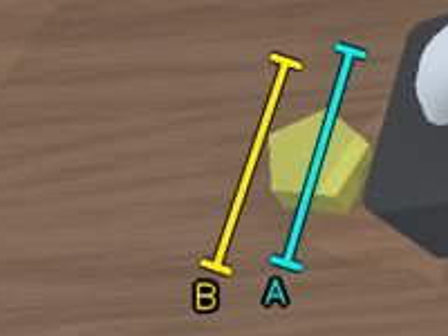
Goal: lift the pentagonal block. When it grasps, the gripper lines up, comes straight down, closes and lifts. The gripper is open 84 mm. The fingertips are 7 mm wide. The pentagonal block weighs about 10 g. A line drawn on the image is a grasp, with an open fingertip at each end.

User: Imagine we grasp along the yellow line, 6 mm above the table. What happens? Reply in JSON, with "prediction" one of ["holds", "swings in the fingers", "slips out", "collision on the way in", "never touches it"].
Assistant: {"prediction": "never touches it"}
